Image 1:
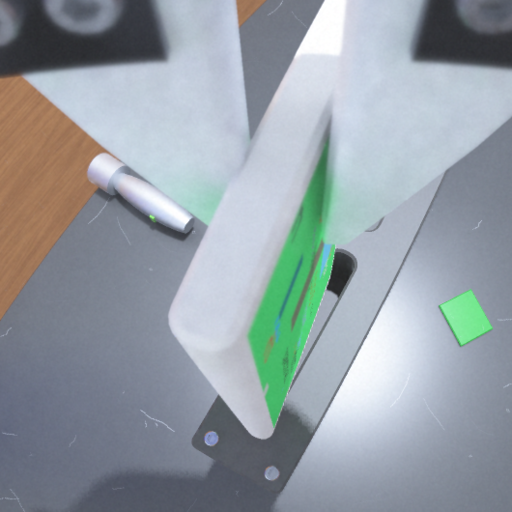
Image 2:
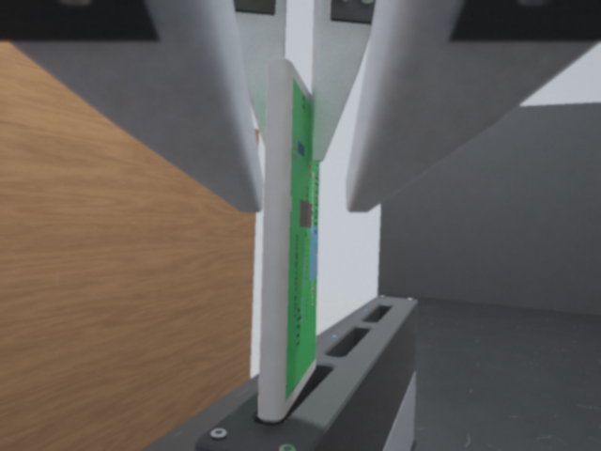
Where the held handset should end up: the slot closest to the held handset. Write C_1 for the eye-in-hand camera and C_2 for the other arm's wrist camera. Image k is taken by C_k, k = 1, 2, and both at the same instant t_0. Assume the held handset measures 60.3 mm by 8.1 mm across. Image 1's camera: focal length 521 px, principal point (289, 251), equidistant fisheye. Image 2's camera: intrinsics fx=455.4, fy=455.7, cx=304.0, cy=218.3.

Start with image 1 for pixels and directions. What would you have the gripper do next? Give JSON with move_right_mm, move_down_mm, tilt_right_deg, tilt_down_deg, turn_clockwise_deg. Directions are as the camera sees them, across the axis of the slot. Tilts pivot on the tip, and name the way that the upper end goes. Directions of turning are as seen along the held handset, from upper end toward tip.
{"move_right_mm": 3.8, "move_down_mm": -6.0, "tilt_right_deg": 0, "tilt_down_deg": 3, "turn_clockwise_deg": 9}
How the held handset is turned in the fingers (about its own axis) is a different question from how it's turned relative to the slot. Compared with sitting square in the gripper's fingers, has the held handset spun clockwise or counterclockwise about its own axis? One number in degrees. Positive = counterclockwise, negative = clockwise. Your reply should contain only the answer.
-20
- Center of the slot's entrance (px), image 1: (302, 331)
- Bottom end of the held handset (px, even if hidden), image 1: (291, 348)
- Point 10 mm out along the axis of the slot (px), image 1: (303, 323)
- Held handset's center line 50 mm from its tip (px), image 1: (291, 291)
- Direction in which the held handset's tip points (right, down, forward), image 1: [0.00, 0.43, 0.90]
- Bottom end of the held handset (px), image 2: (291, 390)
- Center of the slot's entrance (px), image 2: (299, 388)
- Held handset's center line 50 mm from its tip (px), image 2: (294, 250)
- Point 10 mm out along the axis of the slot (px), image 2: (300, 361)
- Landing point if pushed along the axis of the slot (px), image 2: (291, 394)
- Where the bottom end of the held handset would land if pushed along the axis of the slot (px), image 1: (291, 349)
